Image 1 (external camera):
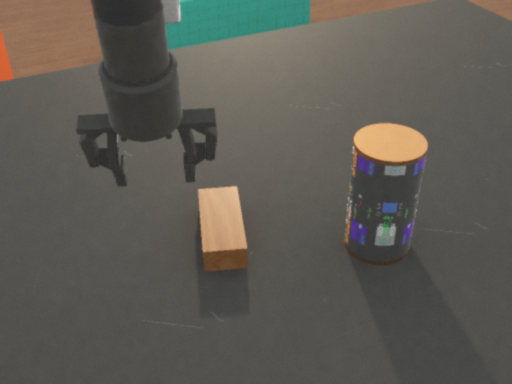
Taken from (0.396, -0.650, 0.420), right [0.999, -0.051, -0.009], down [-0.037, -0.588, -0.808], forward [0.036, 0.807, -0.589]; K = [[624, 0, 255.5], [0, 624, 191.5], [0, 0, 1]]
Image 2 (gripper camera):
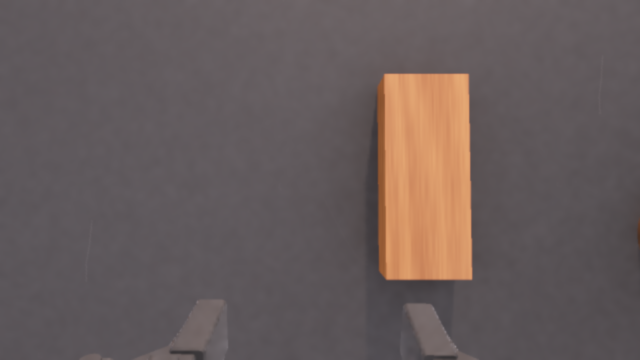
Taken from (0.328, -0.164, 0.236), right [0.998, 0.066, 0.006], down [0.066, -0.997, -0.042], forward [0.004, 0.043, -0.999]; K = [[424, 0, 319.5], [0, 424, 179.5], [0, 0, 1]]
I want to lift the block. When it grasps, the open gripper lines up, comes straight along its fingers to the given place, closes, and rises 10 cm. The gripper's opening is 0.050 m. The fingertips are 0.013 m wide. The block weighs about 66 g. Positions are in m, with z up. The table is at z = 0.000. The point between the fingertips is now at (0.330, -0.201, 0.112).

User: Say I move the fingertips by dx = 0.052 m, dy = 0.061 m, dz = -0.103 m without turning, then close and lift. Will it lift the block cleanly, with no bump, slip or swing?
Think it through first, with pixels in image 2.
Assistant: Open fingertips: (373, 158) and (466, 160)
Their height above the table: 0.009 m
Way in: clear.
The fingers overlap it by 0.019 m from their tips.
Width at the pads: 0.042 m
Once gripped, the pads press on it head-on.
Weight: about 66 g
Center of mass: (421, 176)
The pads can hold that.
Answer: Yes.
